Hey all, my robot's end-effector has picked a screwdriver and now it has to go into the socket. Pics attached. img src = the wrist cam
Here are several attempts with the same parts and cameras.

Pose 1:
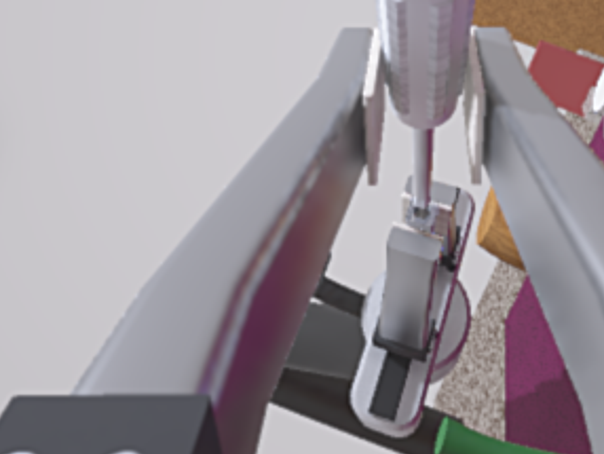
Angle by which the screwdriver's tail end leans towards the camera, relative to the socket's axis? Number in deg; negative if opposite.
0.1

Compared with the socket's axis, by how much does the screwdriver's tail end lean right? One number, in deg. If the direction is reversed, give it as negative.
0.5

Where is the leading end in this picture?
(422, 200)

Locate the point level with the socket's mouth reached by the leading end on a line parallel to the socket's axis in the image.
(422, 210)

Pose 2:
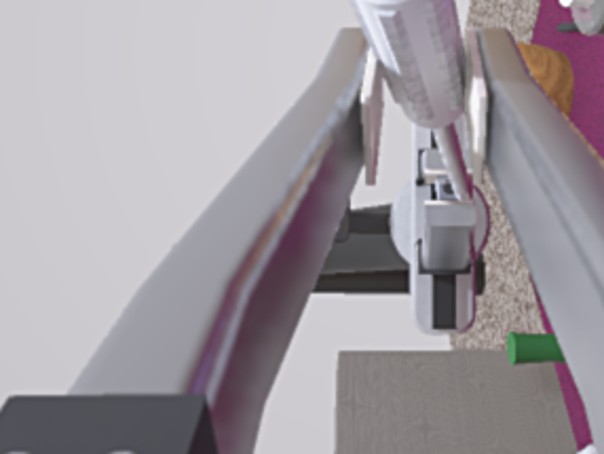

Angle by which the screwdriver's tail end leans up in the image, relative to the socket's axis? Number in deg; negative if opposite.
13.6

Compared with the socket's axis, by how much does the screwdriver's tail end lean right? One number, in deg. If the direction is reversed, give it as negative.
-7.9

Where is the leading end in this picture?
(464, 194)

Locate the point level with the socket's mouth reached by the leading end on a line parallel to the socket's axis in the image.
(460, 196)

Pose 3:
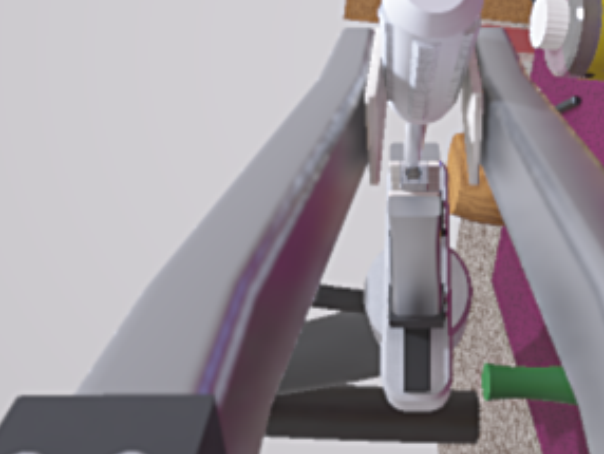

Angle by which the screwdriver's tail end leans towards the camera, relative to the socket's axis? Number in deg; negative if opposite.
8.8

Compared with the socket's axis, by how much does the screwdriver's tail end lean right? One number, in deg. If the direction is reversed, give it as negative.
2.0

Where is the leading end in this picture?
(412, 160)

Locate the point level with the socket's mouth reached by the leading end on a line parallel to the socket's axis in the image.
(412, 168)
